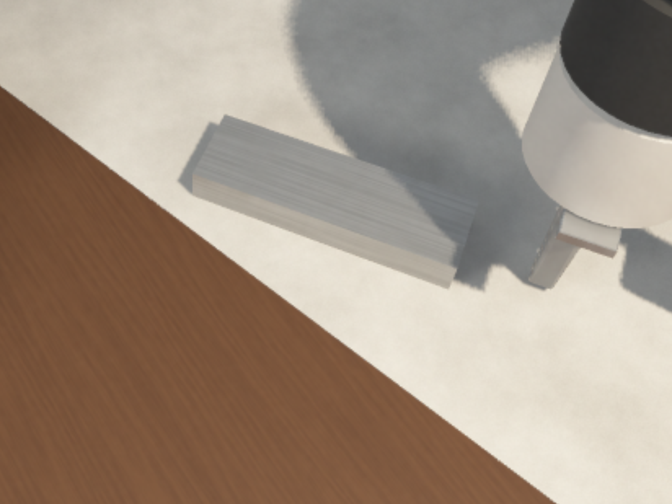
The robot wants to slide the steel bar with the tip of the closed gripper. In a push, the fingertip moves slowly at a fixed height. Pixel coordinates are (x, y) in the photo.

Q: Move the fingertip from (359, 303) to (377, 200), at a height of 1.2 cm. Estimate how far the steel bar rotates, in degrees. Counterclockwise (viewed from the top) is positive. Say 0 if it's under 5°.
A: 23
